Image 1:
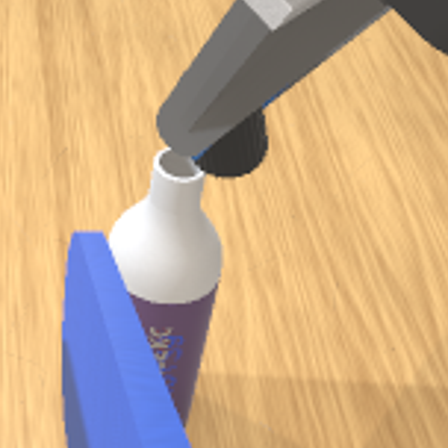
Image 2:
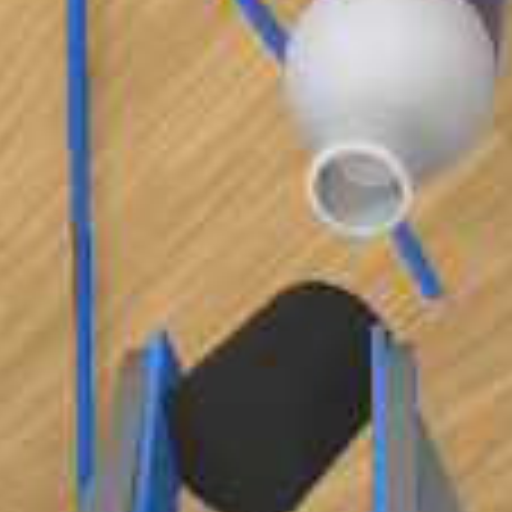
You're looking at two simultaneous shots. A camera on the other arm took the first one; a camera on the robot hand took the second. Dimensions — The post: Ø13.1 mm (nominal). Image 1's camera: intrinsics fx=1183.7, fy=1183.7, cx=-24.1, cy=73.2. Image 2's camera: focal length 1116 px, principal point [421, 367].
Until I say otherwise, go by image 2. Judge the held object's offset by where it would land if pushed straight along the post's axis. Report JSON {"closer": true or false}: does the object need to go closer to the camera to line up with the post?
{"closer": true}
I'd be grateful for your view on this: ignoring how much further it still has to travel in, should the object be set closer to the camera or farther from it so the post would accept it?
closer
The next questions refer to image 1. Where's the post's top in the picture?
[180, 163]
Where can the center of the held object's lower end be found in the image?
[228, 147]
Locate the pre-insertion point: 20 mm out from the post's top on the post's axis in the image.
[191, 101]
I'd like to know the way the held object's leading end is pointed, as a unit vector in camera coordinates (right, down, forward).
[0.26, 0.64, 0.72]
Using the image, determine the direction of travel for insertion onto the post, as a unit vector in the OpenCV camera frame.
[-0.03, 0.79, 0.61]
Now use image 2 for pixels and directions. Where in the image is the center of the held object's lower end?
[331, 348]
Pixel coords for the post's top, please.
[358, 191]
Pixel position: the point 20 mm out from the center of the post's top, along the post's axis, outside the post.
[333, 284]
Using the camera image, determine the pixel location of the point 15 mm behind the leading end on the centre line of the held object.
[265, 416]
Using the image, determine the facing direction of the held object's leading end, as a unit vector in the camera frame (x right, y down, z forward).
[0.41, -0.50, 0.76]
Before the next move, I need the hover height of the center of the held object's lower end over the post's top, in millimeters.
14.7 mm
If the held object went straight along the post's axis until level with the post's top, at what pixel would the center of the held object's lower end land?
[348, 279]
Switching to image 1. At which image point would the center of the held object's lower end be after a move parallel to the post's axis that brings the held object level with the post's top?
[219, 192]
